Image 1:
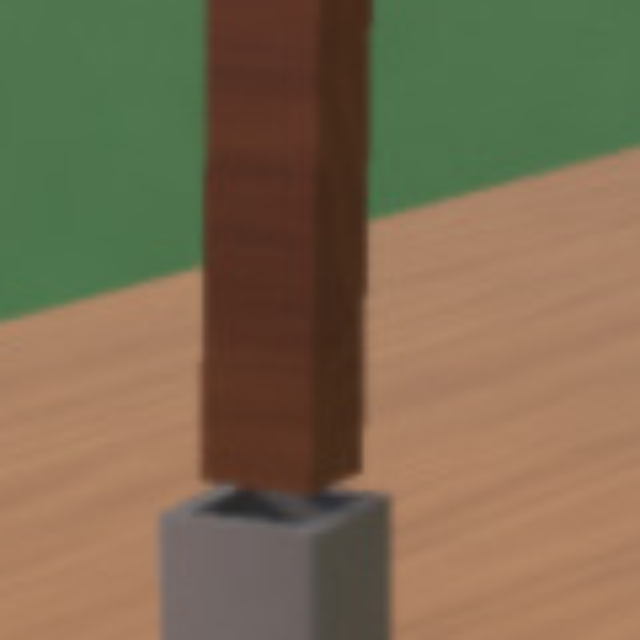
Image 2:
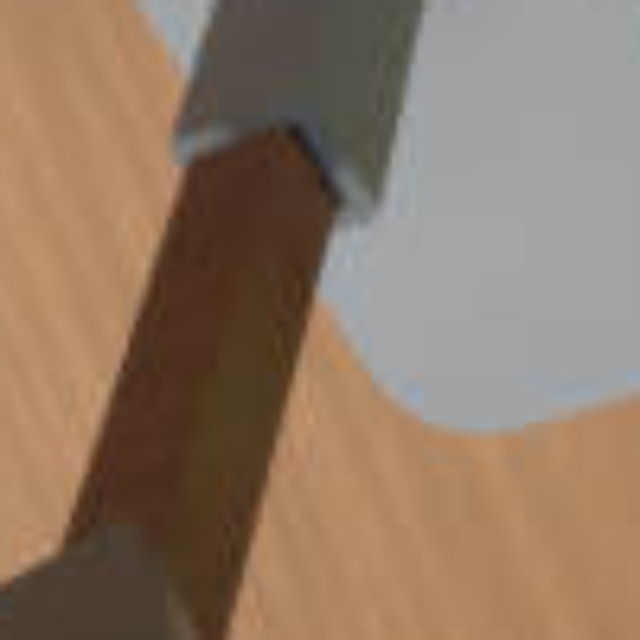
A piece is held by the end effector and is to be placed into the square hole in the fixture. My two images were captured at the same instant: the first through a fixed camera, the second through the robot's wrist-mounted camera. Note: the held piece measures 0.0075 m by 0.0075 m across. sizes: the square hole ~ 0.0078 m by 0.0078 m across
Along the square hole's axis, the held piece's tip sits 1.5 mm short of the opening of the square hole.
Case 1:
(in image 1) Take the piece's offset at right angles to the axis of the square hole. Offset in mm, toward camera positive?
-1 mm
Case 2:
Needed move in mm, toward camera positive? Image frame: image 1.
1 mm
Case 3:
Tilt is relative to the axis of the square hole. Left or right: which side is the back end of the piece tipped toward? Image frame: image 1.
Right
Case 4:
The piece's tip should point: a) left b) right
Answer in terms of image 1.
b
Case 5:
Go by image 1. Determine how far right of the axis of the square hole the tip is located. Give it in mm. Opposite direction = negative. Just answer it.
0
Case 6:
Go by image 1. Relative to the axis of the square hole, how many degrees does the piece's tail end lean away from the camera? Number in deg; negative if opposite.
1
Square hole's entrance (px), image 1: x=275, y=505
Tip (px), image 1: x=281, y=477
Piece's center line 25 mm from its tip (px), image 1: x=288, y=75
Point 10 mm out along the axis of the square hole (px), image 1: x=273, y=346
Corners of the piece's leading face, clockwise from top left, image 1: x=199, y=482, x=254, y=460, x=363, y=473, x=310, y=495
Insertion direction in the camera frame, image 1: [-0.02, 0.97, 0.24]
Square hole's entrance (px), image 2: x=272, y=180
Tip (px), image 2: x=263, y=182
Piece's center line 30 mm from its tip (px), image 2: x=187, y=441
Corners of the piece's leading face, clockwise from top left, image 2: x=189, y=157, x=286, y=122, x=337, y=208, x=240, y=241
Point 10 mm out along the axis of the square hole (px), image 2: x=250, y=264
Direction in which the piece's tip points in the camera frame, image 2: [0.33, -0.49, 0.81]
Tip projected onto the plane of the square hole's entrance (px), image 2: x=266, y=170
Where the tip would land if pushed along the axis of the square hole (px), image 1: x=282, y=501
